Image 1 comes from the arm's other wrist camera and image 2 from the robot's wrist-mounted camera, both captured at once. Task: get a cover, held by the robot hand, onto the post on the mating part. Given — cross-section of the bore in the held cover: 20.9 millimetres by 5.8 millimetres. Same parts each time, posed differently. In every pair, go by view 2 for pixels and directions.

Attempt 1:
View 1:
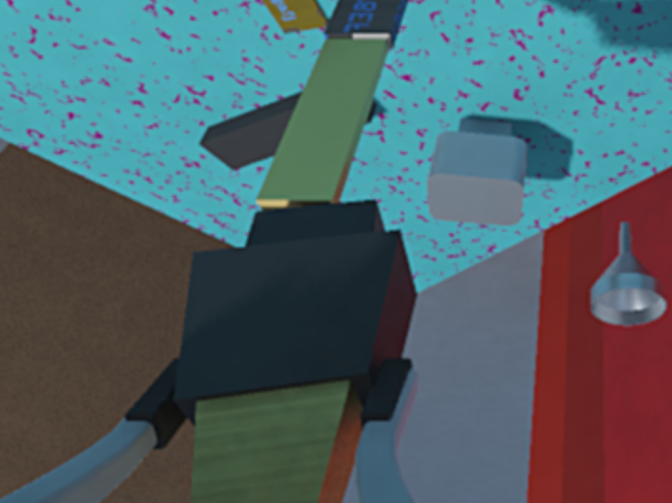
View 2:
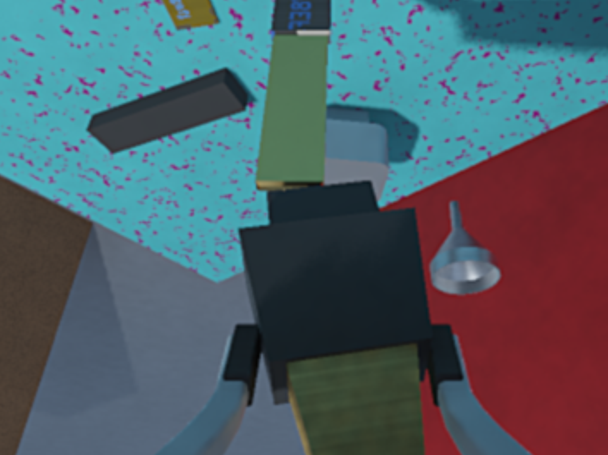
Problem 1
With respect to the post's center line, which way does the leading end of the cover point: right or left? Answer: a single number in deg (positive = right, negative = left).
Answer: -9
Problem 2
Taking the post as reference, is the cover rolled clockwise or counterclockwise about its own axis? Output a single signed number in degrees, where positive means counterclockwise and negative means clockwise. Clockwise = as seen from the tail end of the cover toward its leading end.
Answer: -1
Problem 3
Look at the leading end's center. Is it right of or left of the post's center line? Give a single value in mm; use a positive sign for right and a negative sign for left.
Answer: 9
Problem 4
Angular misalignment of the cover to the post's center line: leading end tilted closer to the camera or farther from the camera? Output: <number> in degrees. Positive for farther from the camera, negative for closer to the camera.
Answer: 8

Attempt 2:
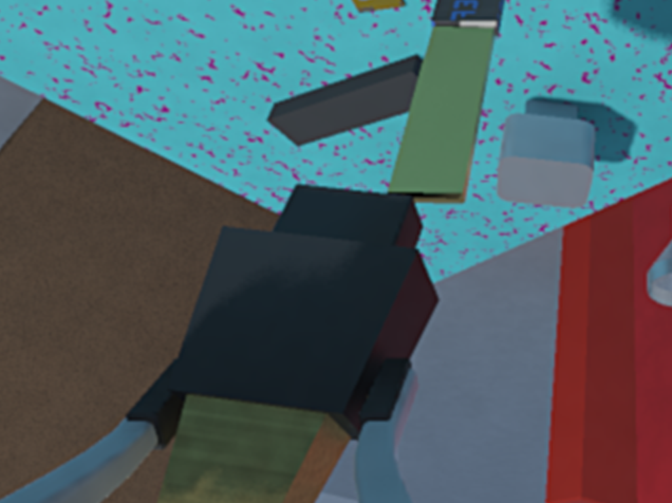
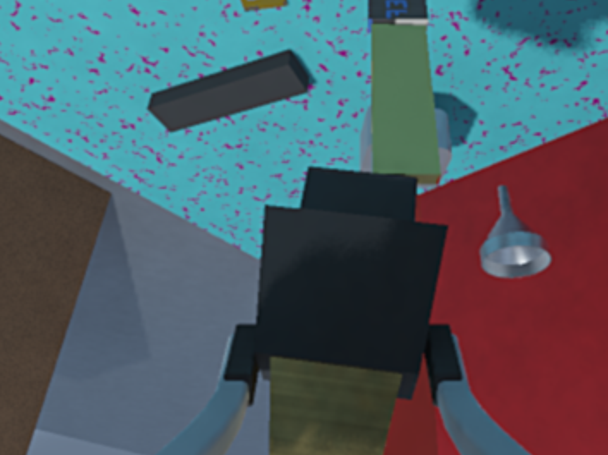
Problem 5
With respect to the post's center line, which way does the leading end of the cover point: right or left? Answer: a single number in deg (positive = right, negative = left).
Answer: 6
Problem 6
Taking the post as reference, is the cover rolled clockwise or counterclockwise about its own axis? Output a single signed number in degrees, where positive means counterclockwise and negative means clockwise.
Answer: 0
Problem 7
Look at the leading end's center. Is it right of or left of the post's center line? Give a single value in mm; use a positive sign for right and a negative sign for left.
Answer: -12
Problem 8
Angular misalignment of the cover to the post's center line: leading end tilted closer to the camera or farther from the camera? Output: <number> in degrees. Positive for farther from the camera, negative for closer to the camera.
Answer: -1

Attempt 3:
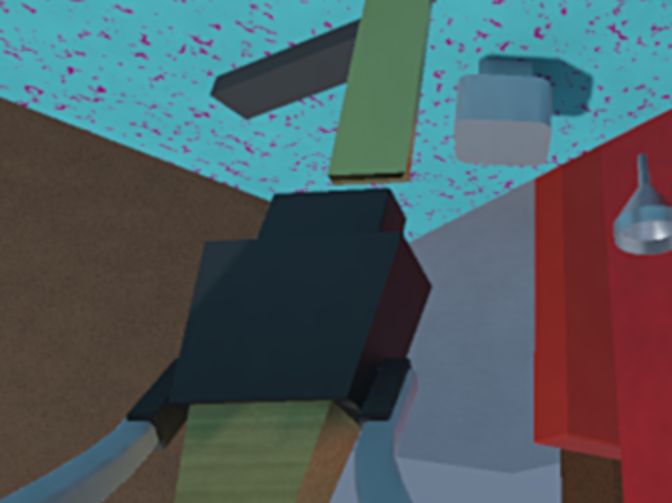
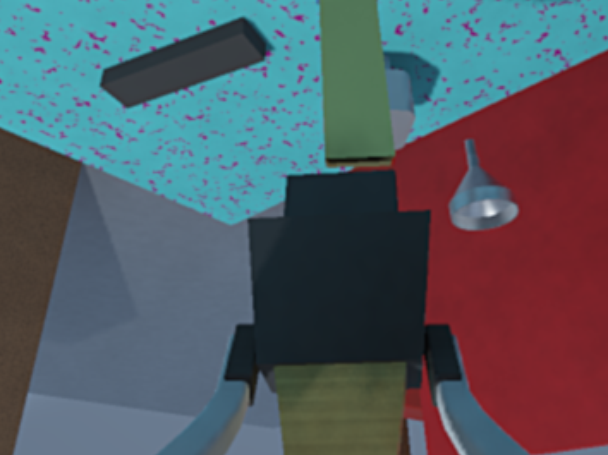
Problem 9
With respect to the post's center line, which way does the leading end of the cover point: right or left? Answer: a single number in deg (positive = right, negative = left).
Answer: 3
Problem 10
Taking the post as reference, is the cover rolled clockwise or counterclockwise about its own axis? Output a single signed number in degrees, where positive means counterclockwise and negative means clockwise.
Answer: 5
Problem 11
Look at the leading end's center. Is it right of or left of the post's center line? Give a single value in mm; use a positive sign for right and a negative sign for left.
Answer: -5
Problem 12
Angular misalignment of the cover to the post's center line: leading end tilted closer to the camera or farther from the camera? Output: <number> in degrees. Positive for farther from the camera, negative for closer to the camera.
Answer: 5

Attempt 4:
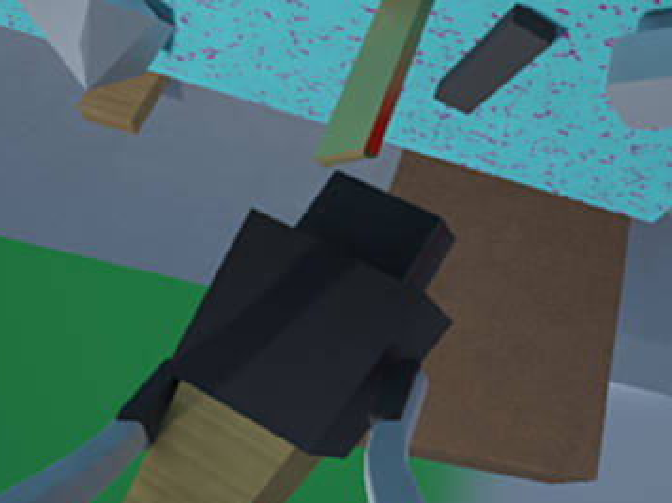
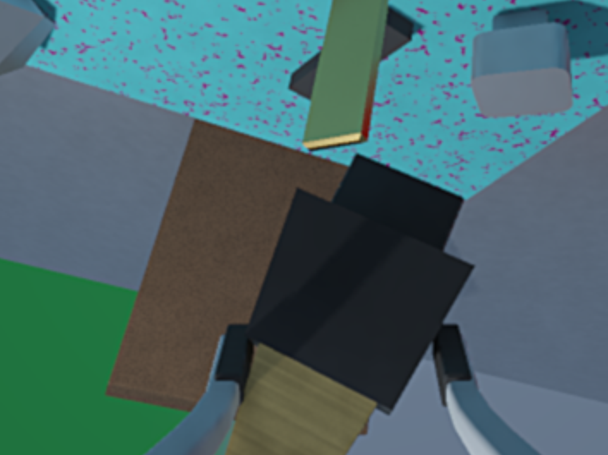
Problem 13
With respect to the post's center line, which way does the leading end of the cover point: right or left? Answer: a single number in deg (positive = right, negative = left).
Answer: 17
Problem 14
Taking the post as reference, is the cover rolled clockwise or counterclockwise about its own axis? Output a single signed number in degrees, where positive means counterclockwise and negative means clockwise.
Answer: -29
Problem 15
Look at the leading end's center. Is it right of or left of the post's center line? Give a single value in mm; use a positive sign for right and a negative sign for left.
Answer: 21
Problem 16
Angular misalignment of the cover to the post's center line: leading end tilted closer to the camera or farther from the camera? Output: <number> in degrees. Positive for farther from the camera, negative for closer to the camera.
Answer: -5

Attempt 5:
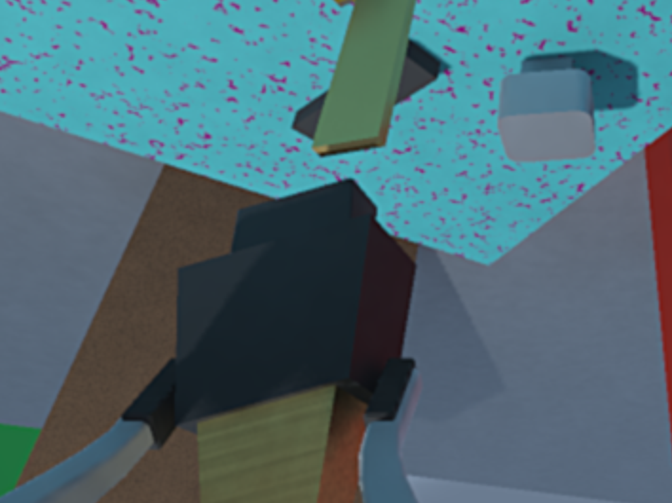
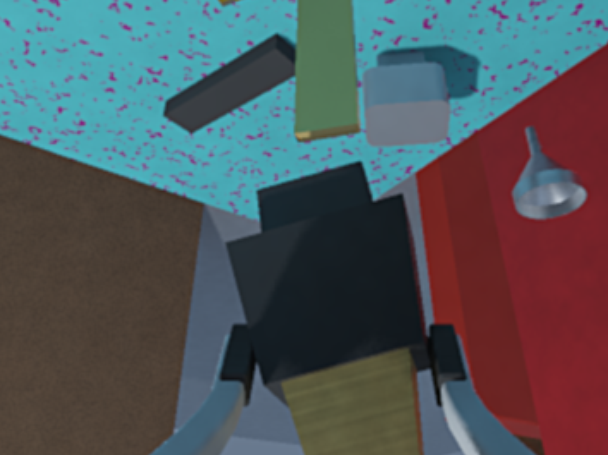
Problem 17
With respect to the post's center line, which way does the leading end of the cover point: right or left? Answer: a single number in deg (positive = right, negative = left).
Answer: -9
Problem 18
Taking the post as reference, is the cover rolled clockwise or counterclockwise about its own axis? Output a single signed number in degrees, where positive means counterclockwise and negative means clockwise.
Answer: -1
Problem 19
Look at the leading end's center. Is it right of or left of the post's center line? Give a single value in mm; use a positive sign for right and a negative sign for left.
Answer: -4
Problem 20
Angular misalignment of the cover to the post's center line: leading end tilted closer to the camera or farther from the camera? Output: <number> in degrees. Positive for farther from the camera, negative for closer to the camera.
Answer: 2

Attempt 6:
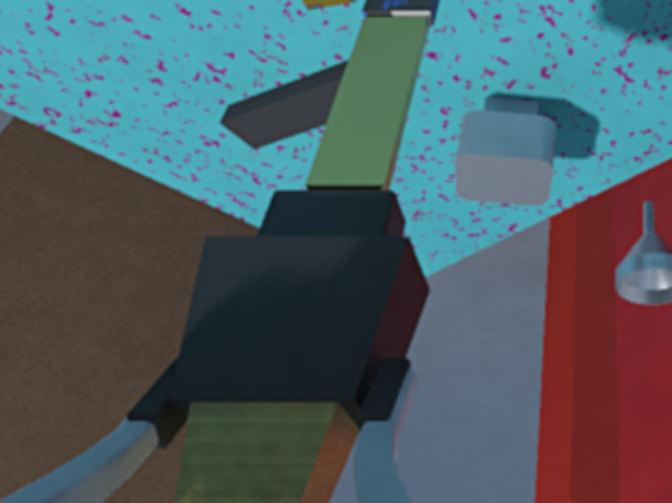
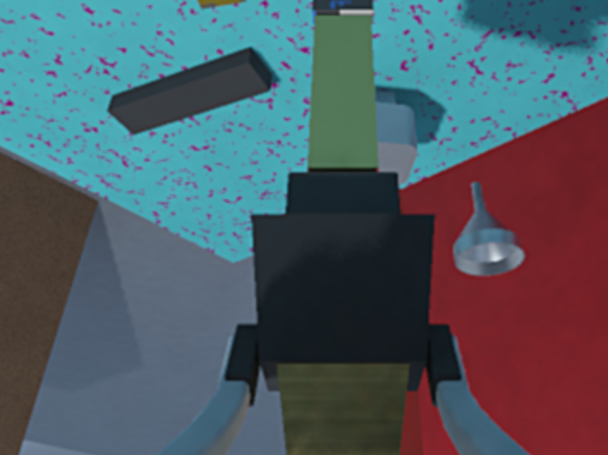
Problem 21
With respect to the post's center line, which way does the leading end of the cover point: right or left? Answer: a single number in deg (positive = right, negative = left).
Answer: 0
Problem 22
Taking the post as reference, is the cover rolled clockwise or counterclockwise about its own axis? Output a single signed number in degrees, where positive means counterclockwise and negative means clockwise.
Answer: 0
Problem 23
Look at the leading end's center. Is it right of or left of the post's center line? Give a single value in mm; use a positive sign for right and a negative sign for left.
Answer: 0
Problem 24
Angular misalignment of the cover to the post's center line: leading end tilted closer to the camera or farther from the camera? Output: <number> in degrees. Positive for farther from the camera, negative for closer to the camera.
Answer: 0
